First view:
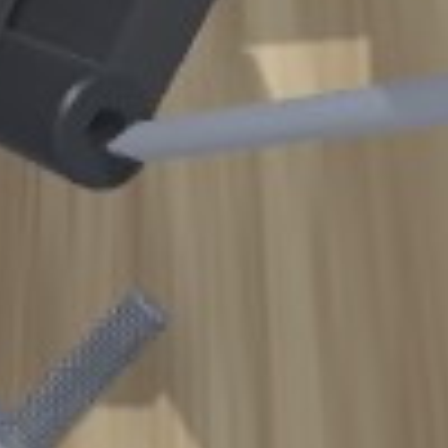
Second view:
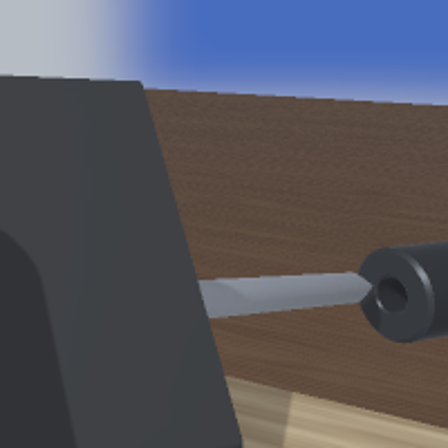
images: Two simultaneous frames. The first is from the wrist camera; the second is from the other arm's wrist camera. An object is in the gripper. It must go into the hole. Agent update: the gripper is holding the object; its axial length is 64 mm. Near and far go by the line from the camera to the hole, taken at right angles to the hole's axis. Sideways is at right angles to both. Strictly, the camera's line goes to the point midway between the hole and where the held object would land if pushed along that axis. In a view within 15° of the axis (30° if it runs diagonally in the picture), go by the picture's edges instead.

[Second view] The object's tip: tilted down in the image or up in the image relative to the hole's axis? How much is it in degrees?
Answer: down, 1°
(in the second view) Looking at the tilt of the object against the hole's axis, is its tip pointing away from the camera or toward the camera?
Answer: away
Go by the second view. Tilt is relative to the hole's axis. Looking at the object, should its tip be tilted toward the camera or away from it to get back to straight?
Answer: toward
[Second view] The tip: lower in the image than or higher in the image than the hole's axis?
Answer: higher
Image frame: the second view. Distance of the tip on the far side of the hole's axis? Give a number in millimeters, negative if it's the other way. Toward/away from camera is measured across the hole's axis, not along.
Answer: 0.7
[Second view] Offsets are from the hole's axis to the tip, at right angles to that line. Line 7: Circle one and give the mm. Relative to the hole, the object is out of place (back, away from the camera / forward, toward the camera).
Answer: Back, away from the camera, 0.7 mm
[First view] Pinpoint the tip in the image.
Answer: (108, 147)
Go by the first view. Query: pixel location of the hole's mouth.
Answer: (108, 132)
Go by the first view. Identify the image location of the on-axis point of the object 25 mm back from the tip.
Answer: (360, 111)
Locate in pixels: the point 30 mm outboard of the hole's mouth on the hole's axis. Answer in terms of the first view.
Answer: (433, 274)
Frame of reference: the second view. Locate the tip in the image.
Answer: (370, 286)
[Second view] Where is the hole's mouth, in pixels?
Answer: (390, 295)
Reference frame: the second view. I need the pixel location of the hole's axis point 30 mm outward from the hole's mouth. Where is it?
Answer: (127, 332)
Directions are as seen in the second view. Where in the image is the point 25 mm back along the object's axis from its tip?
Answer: (234, 296)
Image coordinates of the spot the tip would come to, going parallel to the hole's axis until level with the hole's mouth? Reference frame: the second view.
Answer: (381, 284)
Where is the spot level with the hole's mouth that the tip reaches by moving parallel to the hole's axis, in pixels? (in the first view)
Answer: (95, 141)
